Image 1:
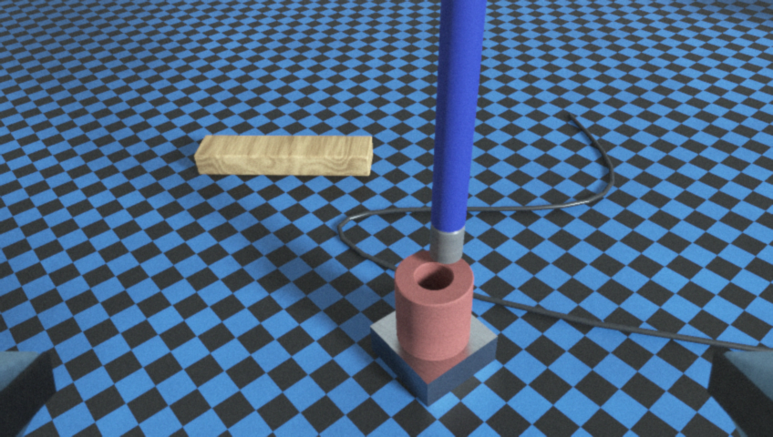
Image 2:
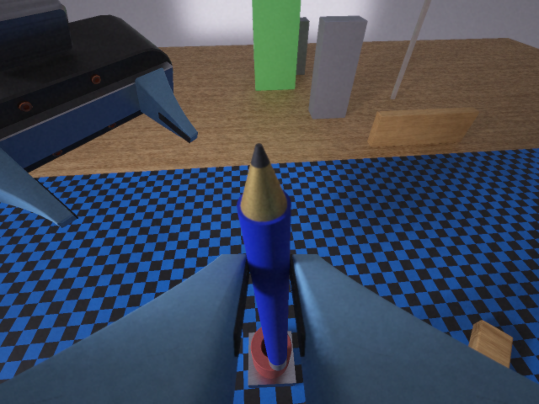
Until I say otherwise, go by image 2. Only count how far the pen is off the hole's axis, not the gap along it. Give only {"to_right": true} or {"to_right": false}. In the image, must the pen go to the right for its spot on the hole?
{"to_right": false}
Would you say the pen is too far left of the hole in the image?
No
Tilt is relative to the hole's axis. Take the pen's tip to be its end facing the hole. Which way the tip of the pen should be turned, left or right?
It should be turned to the left.
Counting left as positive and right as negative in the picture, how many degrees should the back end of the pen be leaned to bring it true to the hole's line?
-3°
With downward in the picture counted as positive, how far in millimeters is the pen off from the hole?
+7.5 mm
